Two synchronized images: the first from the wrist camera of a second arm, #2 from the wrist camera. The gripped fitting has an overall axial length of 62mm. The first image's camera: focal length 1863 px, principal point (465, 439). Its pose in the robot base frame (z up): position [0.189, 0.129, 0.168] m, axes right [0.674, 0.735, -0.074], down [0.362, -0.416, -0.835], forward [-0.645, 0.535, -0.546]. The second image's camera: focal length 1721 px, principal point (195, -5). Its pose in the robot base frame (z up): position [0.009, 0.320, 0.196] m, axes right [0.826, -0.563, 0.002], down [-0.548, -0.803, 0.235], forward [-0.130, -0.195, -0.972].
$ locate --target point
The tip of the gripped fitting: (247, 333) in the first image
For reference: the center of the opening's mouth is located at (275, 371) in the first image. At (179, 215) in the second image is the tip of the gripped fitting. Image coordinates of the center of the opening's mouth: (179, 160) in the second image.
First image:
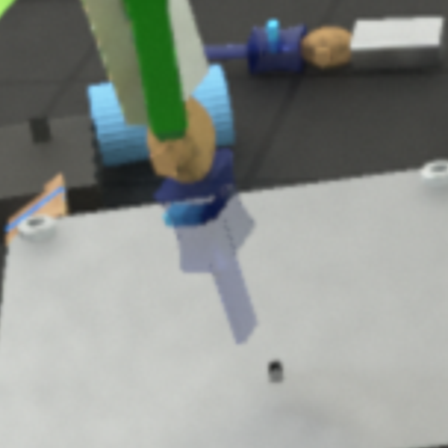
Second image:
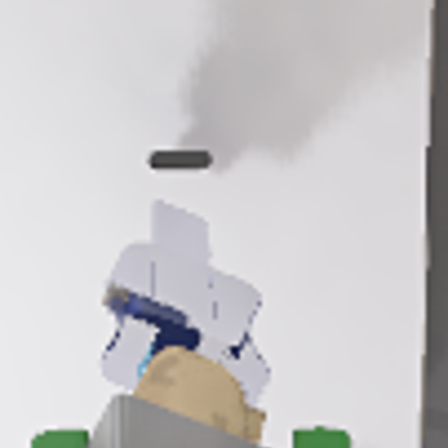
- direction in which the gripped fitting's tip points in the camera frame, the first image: [0.21, 0.79, 0.57]
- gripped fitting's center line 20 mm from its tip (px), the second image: (183, 319)
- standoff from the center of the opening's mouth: 7.6 mm
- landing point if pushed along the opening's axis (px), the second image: (179, 190)
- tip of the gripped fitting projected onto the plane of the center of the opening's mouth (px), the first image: (253, 374)
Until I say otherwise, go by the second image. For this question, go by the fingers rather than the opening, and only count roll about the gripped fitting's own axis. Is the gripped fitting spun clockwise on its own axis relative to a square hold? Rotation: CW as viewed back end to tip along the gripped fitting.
yes
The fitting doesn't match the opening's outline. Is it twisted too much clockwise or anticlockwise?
clockwise
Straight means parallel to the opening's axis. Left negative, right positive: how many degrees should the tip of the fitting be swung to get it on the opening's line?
2°
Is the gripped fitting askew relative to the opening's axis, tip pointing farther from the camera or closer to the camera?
closer
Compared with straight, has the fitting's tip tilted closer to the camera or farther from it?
Closer to the camera.
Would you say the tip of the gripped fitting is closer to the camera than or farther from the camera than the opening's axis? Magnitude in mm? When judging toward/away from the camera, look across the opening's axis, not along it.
3.5 mm farther
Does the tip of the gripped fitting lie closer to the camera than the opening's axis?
no
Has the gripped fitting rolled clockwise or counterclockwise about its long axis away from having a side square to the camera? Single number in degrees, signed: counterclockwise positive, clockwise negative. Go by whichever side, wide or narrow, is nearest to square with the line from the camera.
-28
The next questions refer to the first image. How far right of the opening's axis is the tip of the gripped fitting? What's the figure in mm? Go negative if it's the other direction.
-3.5
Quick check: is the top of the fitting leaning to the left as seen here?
Yes.
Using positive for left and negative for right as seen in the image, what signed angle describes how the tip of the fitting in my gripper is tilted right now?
-8°
